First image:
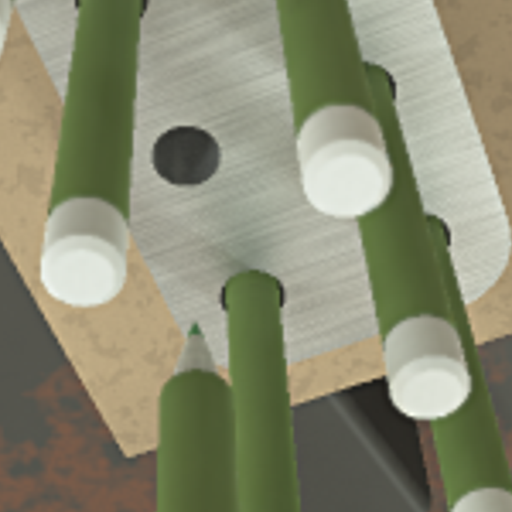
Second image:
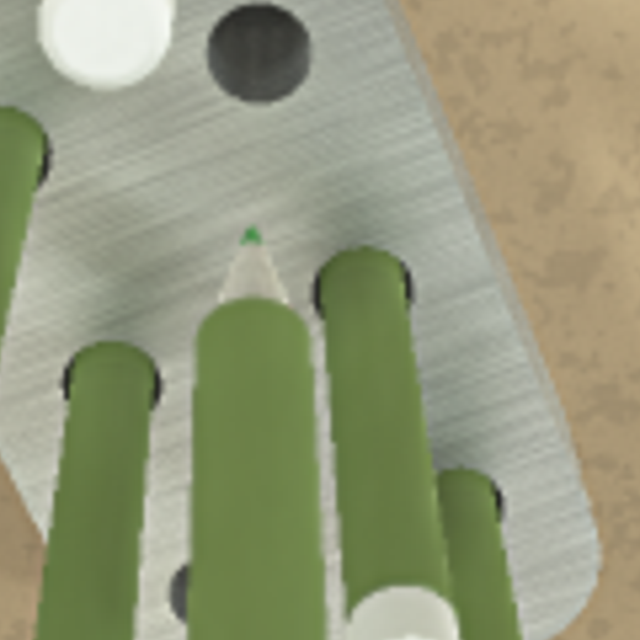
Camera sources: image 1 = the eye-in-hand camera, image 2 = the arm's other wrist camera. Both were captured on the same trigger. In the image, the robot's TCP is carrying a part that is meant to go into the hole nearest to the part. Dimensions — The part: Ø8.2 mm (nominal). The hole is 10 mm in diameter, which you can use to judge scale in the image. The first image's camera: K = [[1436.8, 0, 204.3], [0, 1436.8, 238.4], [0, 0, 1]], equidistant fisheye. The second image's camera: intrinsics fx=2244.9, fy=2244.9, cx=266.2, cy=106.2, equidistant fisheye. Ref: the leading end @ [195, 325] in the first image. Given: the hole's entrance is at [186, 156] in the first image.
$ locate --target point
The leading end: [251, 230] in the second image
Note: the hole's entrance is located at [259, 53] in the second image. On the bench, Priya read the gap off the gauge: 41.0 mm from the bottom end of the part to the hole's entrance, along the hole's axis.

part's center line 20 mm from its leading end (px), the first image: [196, 419]
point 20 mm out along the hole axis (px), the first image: [186, 231]
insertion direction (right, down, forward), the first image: [-0.02, -0.54, 0.84]
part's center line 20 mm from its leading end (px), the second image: [253, 375]
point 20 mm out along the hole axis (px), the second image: [261, 130]
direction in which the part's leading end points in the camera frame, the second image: [-0.01, -0.45, 0.89]
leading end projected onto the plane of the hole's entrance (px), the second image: [249, 53]
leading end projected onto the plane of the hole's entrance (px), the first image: [192, 156]
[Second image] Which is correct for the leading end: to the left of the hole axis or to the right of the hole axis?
left
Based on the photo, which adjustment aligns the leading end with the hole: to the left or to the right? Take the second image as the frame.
right
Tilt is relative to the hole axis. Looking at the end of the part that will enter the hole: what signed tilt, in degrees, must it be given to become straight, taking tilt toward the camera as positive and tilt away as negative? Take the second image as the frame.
-6°
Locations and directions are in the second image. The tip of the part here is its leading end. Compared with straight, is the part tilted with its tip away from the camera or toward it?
It's tilted with its tip toward the camera.
